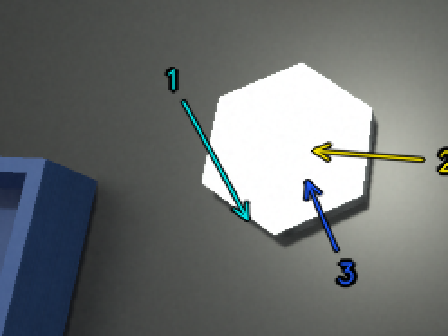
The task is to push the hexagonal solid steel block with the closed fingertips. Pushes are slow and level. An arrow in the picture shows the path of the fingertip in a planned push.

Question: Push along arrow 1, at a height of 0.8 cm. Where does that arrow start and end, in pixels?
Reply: From (183, 101) to (247, 218)

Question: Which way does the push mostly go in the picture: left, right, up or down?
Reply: down

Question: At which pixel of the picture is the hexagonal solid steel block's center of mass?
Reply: (292, 149)

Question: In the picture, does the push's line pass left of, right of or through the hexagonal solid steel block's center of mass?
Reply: Left of it

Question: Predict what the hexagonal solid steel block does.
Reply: It slides, and turns counterclockwise by about 30° (seen from above).
